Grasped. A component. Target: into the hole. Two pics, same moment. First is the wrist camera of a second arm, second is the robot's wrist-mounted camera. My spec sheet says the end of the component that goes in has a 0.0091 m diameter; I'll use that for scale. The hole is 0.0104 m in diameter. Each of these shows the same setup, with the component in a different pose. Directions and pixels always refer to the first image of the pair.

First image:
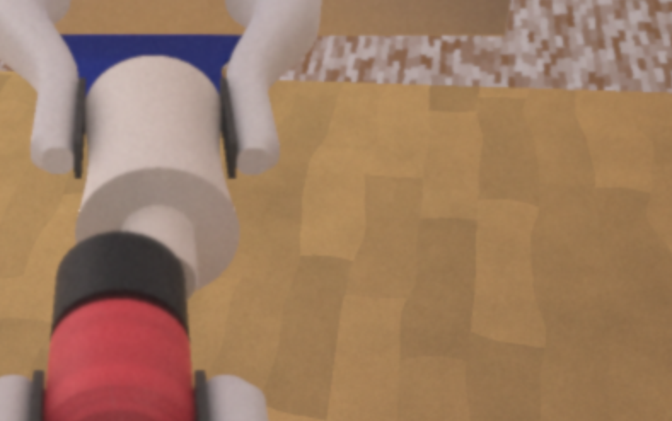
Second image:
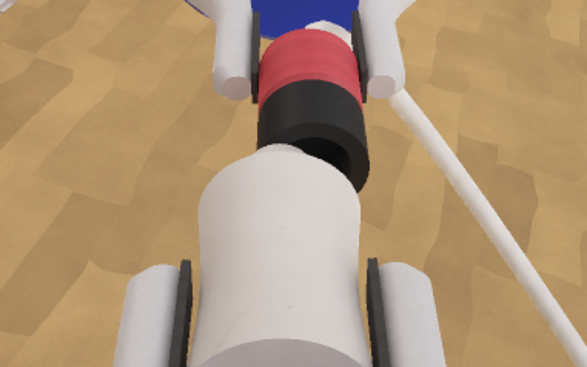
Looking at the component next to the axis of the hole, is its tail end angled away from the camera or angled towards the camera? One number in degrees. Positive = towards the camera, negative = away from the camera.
0
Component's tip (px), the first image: [159, 282]
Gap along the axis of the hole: 0.1 mm

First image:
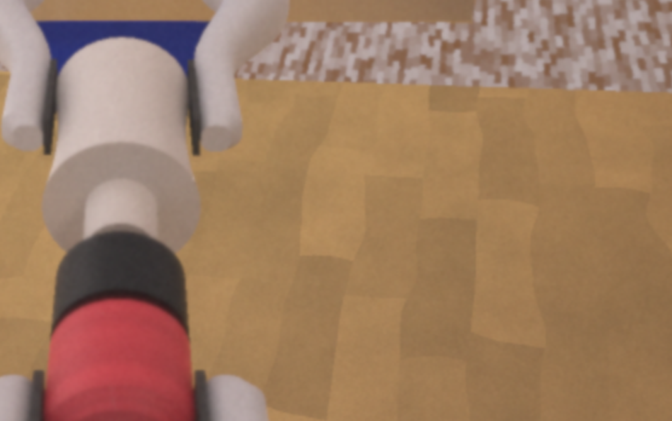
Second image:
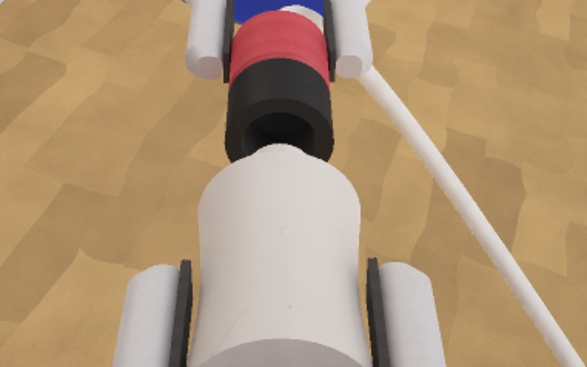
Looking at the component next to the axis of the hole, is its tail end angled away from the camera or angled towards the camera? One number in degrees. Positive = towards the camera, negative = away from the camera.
0
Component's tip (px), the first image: [120, 252]
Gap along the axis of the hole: 5.4 mm
